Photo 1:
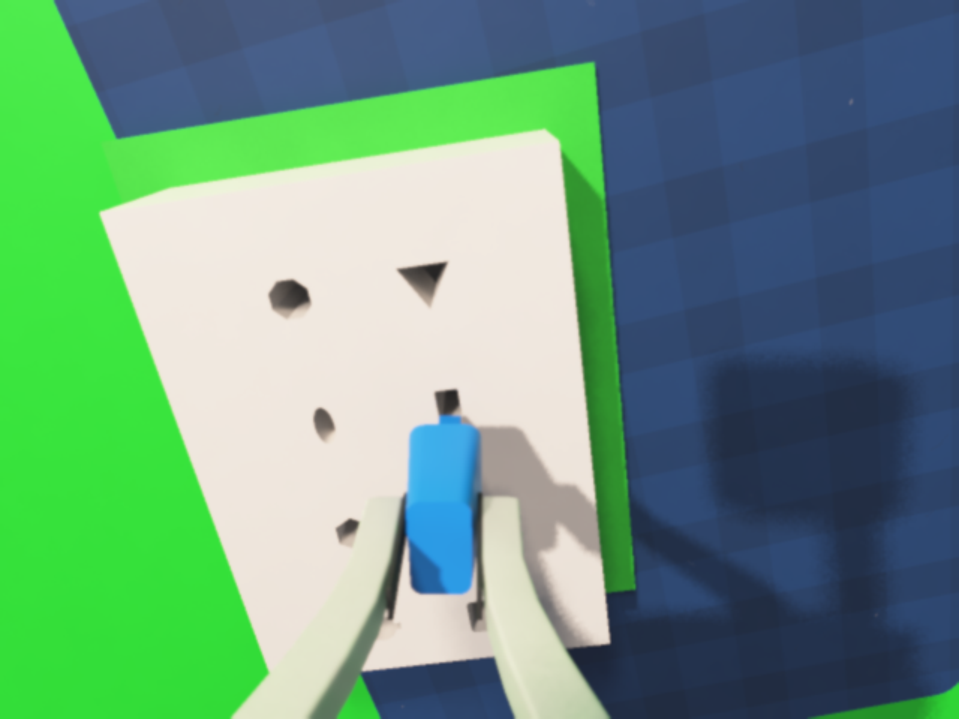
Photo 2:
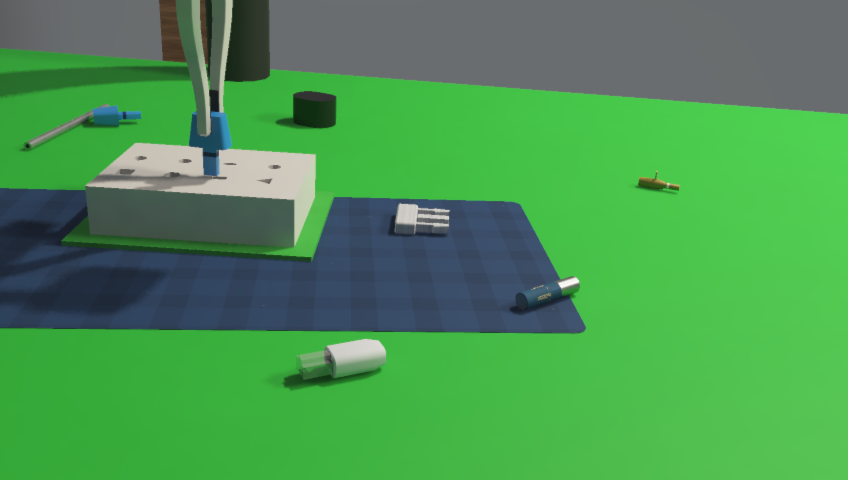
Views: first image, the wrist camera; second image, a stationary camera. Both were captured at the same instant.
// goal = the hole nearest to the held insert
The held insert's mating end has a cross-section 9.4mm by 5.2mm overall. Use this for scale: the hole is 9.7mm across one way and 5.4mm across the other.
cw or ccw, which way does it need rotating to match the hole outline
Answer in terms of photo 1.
ccw
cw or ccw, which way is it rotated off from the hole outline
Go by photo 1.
cw
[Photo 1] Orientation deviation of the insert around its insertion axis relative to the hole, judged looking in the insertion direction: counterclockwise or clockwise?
clockwise
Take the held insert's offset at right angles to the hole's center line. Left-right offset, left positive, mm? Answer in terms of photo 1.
-0.8 mm
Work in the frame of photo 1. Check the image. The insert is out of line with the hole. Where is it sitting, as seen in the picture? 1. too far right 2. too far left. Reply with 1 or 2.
1
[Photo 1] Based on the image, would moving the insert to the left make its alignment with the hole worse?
No
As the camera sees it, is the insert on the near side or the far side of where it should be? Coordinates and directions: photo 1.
the far side
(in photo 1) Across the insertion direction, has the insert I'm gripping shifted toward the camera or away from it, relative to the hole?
It has shifted away from the camera.
